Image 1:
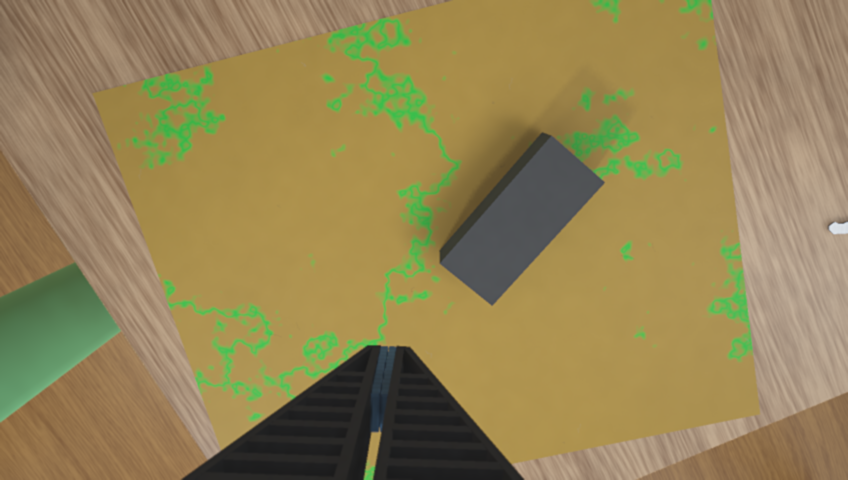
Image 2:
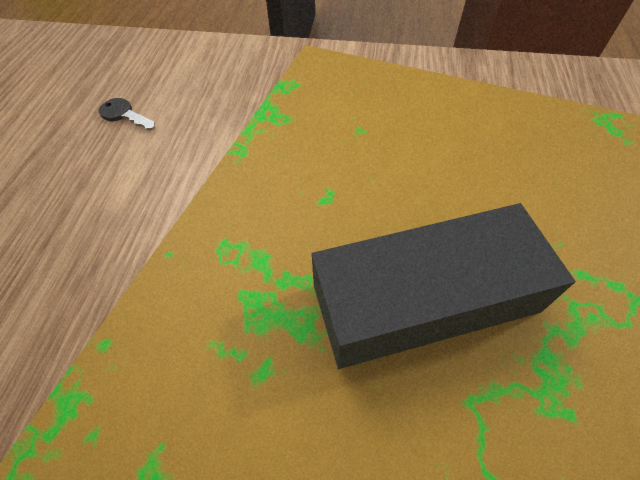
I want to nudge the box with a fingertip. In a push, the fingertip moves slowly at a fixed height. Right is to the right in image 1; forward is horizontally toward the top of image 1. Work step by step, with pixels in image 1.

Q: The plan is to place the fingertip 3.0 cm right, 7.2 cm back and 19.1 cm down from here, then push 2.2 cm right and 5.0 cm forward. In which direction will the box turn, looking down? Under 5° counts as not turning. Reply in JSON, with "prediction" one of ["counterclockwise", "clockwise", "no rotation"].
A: Center of mass: (517, 218)
Path: (463, 334) to (502, 255)
The line of the push goes through the center of mass.
That leaves almost no lever to turn it.
Answer: {"prediction": "no rotation"}
